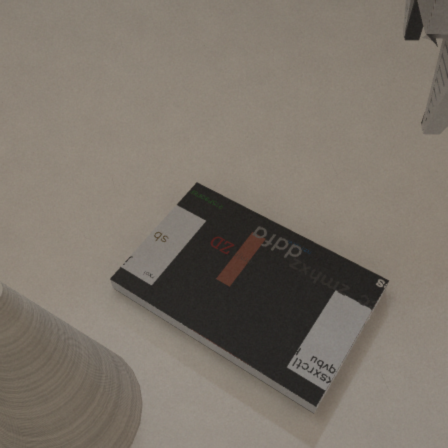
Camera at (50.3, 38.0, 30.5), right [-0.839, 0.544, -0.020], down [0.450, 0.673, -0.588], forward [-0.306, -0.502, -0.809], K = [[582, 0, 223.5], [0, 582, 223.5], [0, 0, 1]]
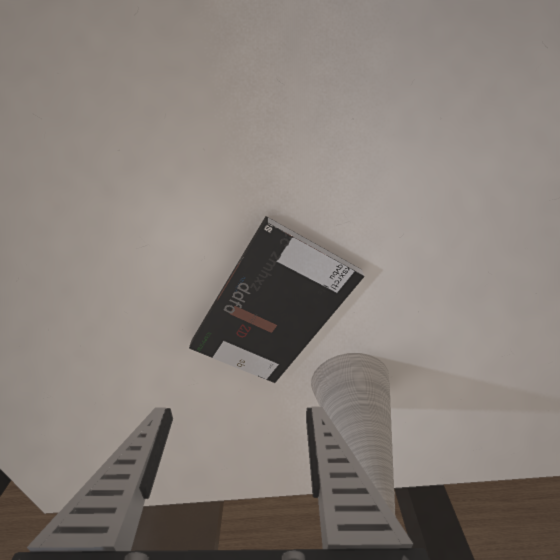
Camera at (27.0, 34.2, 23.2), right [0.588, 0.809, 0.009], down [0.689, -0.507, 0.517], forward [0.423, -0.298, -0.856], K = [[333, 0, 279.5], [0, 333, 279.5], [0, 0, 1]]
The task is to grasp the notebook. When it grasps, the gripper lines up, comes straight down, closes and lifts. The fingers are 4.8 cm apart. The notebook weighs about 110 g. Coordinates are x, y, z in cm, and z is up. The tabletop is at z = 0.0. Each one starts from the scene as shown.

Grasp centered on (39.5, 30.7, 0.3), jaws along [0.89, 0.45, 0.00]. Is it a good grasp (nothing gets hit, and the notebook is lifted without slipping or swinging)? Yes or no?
No

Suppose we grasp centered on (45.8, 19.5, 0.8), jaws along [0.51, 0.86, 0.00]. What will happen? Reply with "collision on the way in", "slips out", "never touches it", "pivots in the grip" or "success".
slips out
